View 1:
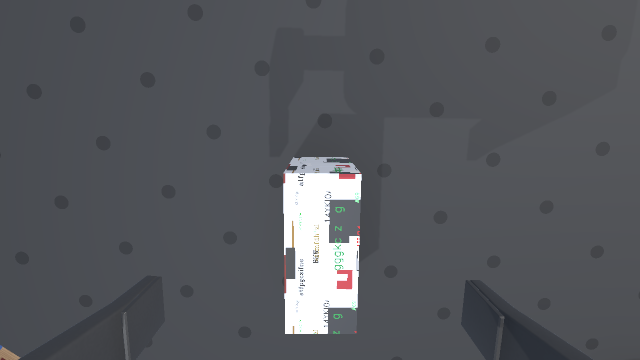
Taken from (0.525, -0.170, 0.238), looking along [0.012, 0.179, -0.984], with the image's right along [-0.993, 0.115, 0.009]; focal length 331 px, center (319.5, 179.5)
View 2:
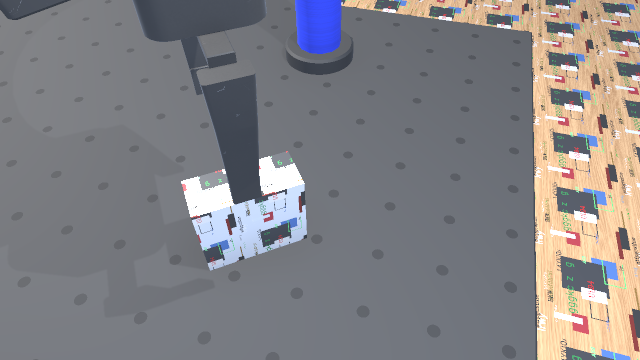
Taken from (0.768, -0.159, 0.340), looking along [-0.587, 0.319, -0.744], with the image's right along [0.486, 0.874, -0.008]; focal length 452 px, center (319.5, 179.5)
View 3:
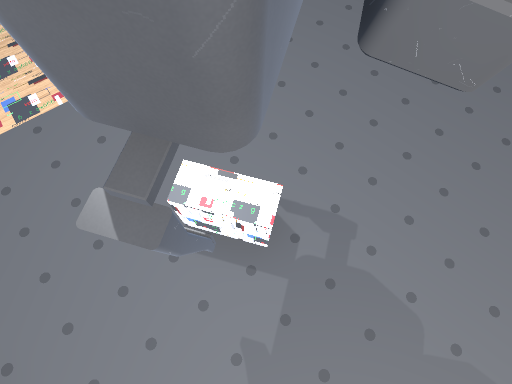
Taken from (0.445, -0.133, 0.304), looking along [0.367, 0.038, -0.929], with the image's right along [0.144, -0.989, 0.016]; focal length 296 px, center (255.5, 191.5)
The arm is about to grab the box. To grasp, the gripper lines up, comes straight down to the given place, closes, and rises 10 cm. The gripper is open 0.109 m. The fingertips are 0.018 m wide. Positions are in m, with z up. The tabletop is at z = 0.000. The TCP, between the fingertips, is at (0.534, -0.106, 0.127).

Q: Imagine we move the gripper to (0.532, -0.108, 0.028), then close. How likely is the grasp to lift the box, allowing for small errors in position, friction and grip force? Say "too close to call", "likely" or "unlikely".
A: likely
